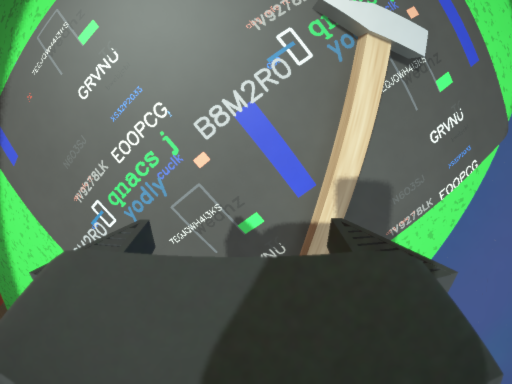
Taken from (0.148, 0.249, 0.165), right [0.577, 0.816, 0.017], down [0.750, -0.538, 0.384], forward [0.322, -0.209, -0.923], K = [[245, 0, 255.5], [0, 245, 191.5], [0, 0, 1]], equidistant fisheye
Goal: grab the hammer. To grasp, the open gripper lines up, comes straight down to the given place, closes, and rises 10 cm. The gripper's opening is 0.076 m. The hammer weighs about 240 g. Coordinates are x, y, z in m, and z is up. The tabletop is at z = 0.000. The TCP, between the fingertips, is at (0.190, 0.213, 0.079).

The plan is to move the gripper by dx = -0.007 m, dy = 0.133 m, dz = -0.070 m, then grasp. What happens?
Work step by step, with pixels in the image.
Open fingertips: (346, 58) and (435, 76)
Their height above the table: 0.009 m
Way in: clear.
The fingers overlap it by 0.006 m from their tips.
Width at the pads: 0.019 m
Once gripped, the pads press on it head-on.
Weight: about 240 g
Center of mass: (377, 47), 0.012 m horizontally from the middle of where it's gripped
The pads can hold that.
Answer: It's held firmly, and lifts cleanly.

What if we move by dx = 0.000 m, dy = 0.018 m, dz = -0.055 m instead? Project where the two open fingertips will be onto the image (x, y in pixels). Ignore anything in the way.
(204, 171) and (327, 170)

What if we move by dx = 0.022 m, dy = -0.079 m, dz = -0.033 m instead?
(122, 280) and (224, 287)
